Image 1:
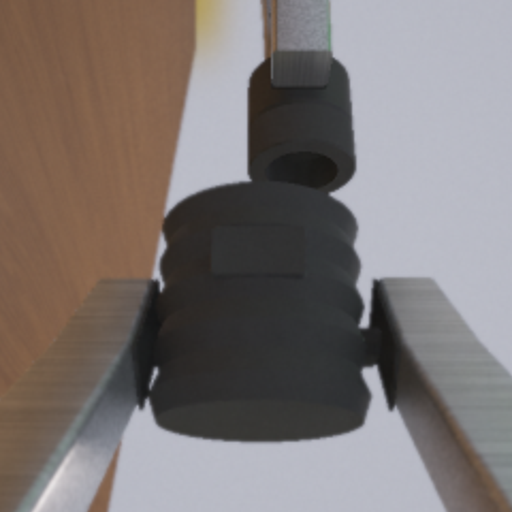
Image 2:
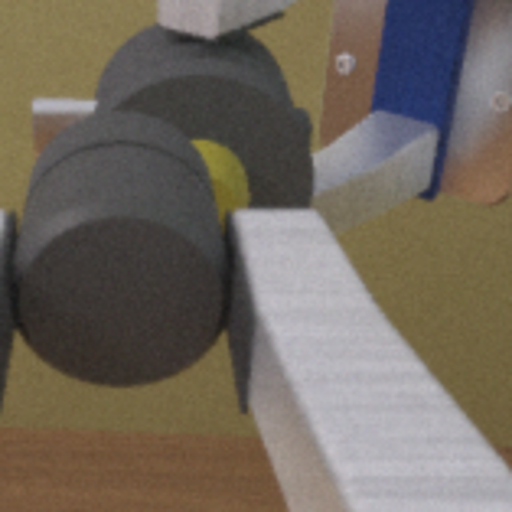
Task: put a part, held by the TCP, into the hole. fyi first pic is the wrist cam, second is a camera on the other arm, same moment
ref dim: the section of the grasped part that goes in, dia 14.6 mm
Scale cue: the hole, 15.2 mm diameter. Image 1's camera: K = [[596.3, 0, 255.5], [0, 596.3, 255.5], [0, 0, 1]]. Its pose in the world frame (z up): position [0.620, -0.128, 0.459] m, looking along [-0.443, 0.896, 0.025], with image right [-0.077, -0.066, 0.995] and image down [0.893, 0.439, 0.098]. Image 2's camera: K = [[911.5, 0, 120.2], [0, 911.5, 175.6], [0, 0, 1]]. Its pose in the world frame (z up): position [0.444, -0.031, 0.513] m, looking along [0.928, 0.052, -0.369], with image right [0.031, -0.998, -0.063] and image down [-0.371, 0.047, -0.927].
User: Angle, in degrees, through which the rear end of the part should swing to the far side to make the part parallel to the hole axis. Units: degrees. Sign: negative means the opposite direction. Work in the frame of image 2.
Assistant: 0

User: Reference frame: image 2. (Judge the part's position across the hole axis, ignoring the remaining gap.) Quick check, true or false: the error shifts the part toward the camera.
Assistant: False

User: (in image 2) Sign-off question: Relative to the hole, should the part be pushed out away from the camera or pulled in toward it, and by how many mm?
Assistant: In toward the camera, 9.8 mm

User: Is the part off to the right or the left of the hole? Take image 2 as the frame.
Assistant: It's off to the right.

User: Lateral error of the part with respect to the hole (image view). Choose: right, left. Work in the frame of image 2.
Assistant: Right

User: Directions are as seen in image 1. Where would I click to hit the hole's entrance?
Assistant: (301, 172)

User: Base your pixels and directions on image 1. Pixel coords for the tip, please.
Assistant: (260, 198)

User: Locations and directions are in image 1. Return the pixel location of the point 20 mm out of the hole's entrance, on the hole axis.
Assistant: (304, 259)

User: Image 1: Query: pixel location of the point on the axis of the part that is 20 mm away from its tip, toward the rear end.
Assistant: (259, 298)

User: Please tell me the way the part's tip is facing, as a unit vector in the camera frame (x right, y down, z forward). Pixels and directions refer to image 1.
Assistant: [0.00, -0.89, 0.45]

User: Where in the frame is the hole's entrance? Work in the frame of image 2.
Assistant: (120, 195)

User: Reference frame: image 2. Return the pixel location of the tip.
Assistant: (198, 210)

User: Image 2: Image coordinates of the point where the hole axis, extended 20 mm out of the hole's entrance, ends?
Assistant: (120, 131)

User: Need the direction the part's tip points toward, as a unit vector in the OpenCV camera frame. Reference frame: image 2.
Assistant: [-0.04, 0.44, -0.90]

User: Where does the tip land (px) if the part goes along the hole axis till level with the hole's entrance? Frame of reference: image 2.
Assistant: (206, 256)

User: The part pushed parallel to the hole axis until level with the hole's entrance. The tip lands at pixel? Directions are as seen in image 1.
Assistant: (260, 141)

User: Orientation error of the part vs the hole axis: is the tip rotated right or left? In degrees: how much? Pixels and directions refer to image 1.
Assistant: 0 degrees
